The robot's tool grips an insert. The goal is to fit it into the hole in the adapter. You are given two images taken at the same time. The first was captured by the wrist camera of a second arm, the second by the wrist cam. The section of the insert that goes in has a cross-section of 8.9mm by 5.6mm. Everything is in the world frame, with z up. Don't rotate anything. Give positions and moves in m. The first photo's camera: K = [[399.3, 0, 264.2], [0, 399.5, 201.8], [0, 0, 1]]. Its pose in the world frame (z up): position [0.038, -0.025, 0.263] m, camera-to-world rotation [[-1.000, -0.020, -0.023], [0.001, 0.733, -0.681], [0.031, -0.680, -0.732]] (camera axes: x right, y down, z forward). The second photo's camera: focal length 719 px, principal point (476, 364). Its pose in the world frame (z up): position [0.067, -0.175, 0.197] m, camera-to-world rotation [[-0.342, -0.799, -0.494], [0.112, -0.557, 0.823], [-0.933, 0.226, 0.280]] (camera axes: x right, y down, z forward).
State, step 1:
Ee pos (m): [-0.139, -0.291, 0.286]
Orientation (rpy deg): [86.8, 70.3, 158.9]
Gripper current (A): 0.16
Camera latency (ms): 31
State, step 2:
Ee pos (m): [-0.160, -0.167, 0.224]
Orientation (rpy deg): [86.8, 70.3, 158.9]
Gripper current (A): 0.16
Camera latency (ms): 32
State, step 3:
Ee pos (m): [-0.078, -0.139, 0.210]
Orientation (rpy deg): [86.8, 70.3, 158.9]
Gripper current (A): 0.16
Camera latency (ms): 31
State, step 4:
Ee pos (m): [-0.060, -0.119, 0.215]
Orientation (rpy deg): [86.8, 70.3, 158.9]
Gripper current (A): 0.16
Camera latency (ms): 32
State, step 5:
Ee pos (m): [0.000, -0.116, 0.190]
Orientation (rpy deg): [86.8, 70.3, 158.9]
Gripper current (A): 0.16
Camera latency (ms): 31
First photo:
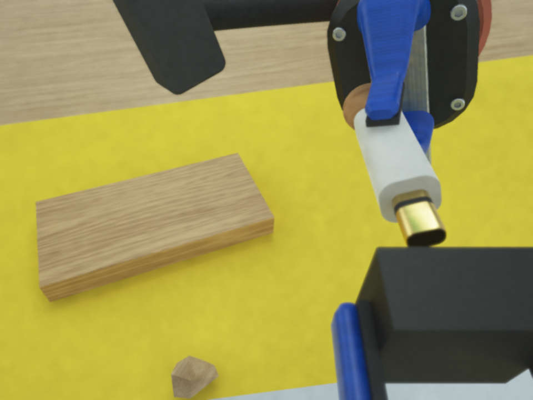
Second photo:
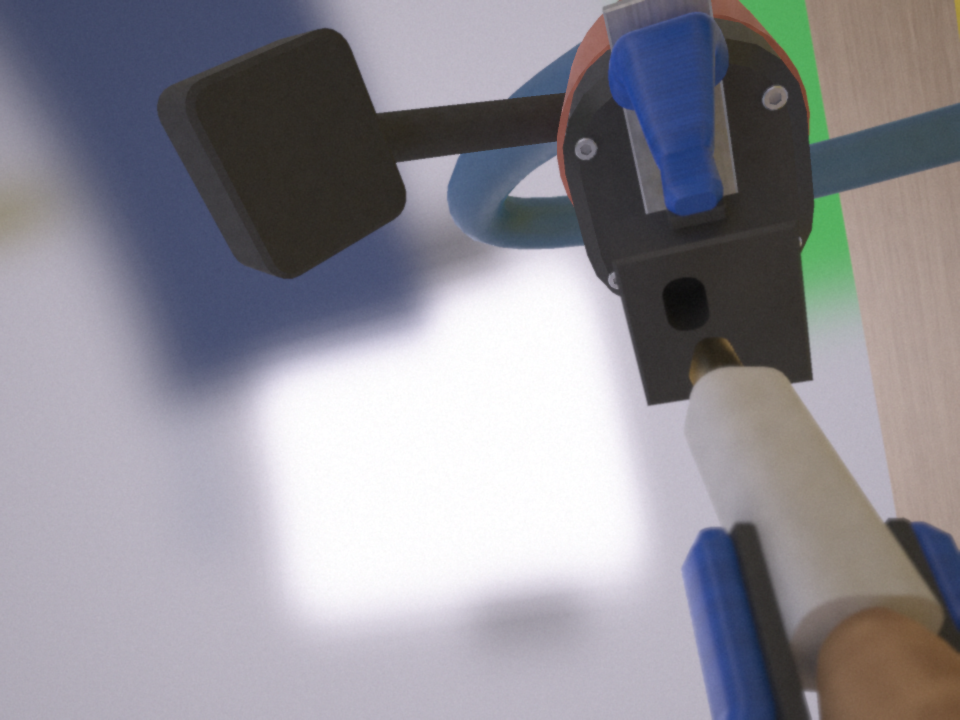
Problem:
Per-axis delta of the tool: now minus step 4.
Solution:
[0.060, 0.003, -0.025]
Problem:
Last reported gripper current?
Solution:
0.16 A
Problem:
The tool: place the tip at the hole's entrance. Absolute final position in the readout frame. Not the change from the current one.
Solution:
[0.005, -0.106, 0.191]
